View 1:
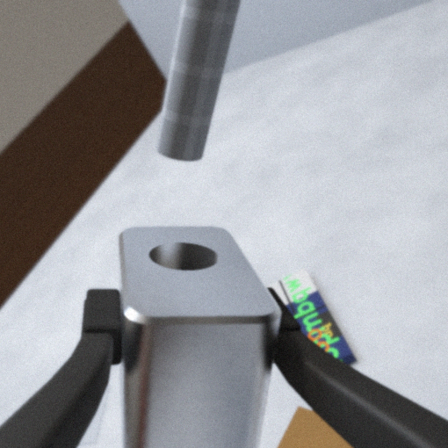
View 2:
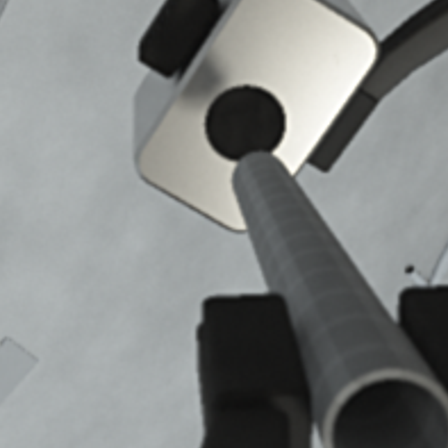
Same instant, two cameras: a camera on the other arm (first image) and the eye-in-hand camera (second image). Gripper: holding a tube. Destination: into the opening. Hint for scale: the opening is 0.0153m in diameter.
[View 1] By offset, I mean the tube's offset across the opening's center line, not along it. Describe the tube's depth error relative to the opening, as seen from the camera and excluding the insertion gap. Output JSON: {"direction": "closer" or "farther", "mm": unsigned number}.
{"direction": "farther", "mm": 2}
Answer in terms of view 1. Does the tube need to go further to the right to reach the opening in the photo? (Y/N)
Y
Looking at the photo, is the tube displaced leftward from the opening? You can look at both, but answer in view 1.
Yes
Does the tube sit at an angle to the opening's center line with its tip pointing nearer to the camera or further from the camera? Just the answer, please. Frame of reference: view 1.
Further
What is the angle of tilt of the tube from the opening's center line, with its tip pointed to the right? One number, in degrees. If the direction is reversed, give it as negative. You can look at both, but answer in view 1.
-8.8
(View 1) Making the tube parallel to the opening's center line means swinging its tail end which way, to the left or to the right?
Left
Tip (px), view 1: (179, 152)
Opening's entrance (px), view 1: (183, 255)
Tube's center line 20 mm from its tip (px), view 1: (201, 47)
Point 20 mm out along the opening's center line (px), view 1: (189, 165)
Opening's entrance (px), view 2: (245, 124)
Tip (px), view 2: (260, 180)
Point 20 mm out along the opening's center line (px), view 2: (256, 161)
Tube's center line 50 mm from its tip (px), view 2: (291, 241)
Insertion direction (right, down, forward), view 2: [-0.01, -0.35, 0.94]
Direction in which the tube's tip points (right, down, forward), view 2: [0.01, -0.16, 0.99]
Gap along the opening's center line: 22 mm
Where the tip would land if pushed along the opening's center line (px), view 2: (248, 138)
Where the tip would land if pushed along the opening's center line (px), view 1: (173, 252)
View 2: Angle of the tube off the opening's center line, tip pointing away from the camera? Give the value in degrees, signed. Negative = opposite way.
11.6
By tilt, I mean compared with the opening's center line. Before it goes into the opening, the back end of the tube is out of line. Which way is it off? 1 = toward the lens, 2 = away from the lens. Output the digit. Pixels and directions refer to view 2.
1
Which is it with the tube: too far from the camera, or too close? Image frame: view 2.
Too far from the camera, 3 mm.
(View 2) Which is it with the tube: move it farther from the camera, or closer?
Move it closer to the camera, 3 mm.
